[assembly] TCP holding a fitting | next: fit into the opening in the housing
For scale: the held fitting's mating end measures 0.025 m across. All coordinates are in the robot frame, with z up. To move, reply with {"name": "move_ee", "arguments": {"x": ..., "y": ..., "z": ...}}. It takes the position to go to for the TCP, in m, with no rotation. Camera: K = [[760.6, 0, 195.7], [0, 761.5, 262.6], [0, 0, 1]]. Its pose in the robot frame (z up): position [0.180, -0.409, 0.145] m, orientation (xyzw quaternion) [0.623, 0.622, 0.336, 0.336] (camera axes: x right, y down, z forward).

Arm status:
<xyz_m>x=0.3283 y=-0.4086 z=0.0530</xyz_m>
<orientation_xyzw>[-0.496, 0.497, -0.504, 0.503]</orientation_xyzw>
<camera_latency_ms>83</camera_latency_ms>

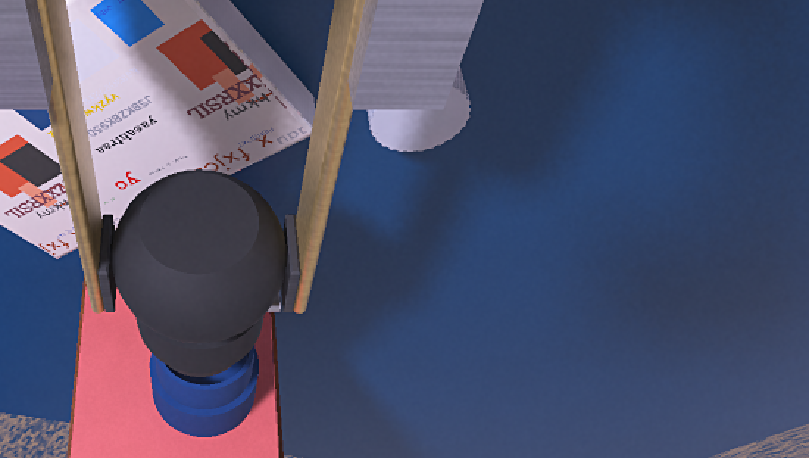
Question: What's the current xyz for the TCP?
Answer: x=0.3283 y=-0.4086 z=0.0530
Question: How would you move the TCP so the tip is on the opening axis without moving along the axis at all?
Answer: {"name": "move_ee", "arguments": {"x": 0.3283, "y": -0.4073, "z": 0.0489}}
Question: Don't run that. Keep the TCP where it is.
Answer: {"name": "move_ee", "arguments": {"x": 0.3283, "y": -0.4086, "z": 0.0530}}
